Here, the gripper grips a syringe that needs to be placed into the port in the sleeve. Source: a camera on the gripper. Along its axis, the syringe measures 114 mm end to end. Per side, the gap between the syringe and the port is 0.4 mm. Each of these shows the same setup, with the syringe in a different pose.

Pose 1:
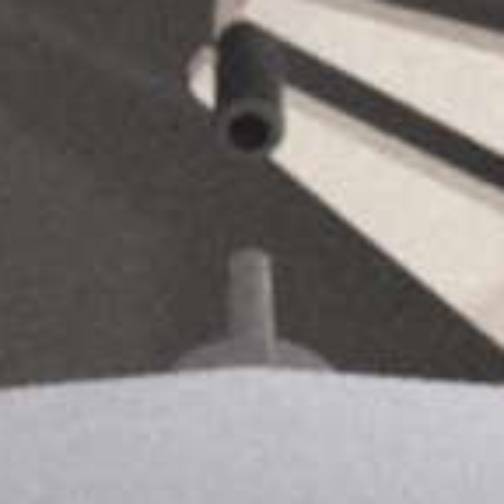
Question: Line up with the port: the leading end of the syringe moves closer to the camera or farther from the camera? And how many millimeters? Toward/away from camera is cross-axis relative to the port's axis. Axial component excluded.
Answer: 0.0 mm

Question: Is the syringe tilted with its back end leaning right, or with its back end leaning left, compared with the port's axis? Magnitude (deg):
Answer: 0°

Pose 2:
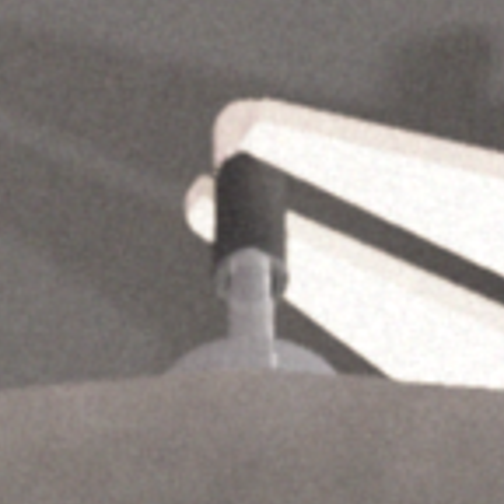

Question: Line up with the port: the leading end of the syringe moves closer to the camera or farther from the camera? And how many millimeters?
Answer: farther, 5.7 mm

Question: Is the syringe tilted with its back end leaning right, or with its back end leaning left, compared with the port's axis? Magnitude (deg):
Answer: 0°

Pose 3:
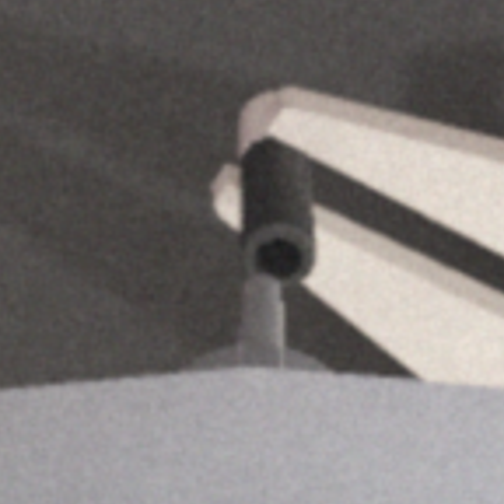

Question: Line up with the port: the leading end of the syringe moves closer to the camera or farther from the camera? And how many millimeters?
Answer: farther, 1.0 mm

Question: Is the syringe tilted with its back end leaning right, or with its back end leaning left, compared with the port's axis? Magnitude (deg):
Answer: left, 2°

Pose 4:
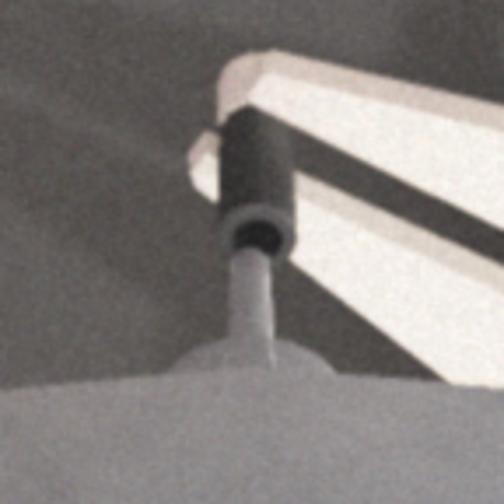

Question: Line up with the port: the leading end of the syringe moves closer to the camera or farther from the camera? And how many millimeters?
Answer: closer, 2.7 mm

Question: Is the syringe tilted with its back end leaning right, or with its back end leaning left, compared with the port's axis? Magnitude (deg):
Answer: 0°

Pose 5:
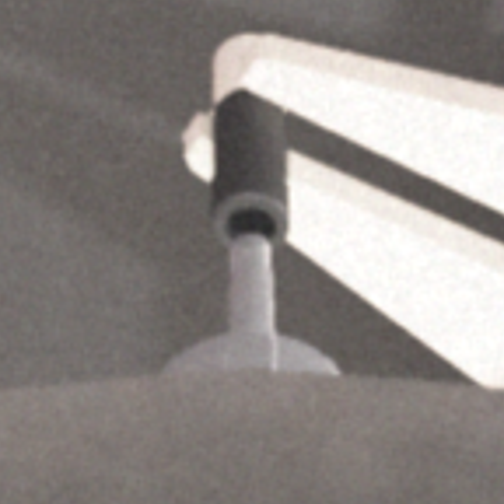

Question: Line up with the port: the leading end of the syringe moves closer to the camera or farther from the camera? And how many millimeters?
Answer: 0.0 mm

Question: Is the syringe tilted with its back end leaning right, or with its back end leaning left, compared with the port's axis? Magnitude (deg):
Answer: 0°
